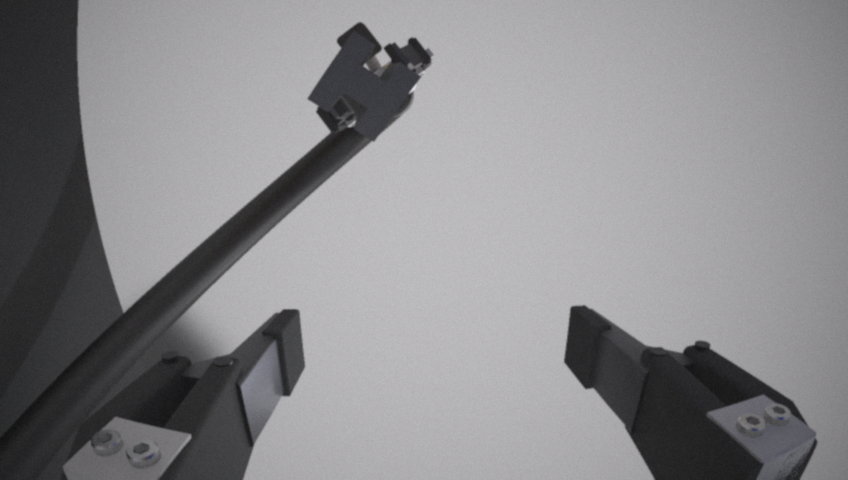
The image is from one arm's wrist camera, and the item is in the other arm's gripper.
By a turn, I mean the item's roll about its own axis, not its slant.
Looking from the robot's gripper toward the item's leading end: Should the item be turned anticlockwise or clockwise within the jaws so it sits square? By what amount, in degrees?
anticlockwise, 18 degrees
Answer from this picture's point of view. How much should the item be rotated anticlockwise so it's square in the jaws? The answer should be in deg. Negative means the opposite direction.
-18
